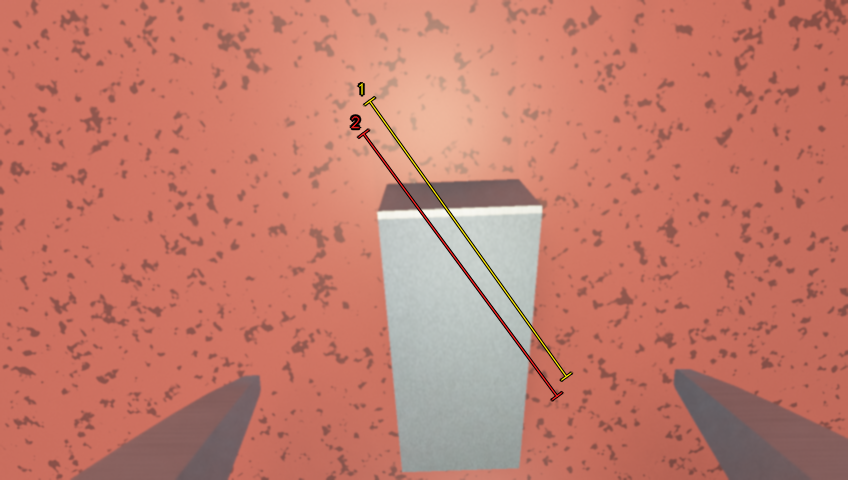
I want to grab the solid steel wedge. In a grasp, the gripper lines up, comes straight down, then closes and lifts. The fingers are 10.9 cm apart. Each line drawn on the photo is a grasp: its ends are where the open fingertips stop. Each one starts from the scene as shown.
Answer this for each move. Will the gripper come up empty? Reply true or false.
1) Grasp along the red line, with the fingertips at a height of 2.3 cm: true
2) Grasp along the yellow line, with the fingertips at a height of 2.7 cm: true
